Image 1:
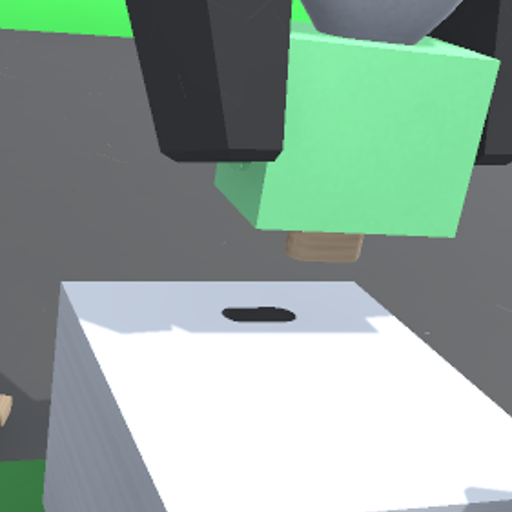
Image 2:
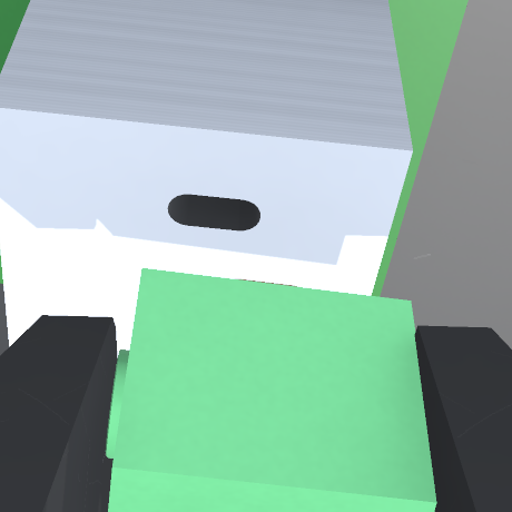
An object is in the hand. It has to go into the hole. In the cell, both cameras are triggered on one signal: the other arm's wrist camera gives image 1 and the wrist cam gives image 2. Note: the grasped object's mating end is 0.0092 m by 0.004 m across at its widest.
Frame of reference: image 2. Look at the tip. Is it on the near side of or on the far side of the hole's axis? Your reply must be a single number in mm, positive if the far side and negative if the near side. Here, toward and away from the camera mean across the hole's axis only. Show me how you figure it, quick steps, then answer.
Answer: Image 2: tip at (264, 295), hole at (214, 212)
Image 1: tip at (321, 255), hole at (259, 314)
Let g be the gap along the axis, d the offset away from image 2's camera, and s the offset to the right in image 2
s ≈ 5.4 mm
In image 2 it looks 7.6 mm out along the axis: 0.67 g + 0.74 d - 0.03 s = 7.6
In image 1 it looks 8.1 mm out along the axis: 0.92 g - 0.34 d + 0.19 s = 8.1
Solving: g = 8.7 mm, d = 2.6 mm
=> +2.6
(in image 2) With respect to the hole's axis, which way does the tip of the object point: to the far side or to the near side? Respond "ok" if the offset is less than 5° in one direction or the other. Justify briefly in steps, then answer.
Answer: Tip at (264, 295)
20 mm back along its center line: (261, 477)
If it were straight, that would be at (259, 476)
The difference has a component of 1.1 px to the far side
At about 6.89 px/mm, that's 1.1 / 6.89 = 0.2 mm
Its tail end leans asin(0.2 / 20) = 1° that way, so its tip points to the near side
=> ok
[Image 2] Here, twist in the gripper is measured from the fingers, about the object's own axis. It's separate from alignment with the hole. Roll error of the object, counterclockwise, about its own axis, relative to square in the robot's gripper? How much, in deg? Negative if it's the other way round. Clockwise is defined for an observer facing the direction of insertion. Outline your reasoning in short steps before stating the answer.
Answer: Across its tip, its midline runs from (219, 290) to (308, 300)
Square in the fingers, that would run from (219, 294) to (308, 296)
So it's rolled about 8° clockwise
=> -8
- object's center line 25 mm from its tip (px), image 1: (365, 40)
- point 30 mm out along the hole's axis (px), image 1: (301, 66)
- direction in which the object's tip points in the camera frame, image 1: [-0.14, 0.92, 0.38]
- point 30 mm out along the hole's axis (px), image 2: (192, 468)
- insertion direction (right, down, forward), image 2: [0.05, -0.66, 0.75]
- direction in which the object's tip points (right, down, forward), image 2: [0.04, -0.67, 0.74]
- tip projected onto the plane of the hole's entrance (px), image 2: (265, 234)
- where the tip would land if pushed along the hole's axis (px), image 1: (308, 322)
